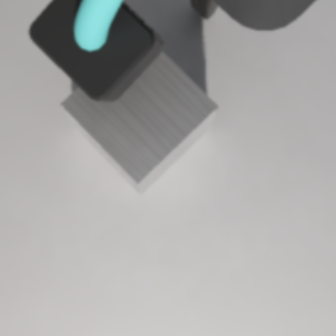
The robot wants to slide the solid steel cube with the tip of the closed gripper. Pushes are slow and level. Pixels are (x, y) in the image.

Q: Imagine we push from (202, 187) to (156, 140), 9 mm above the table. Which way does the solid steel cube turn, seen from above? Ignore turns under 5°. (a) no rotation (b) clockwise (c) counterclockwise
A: a
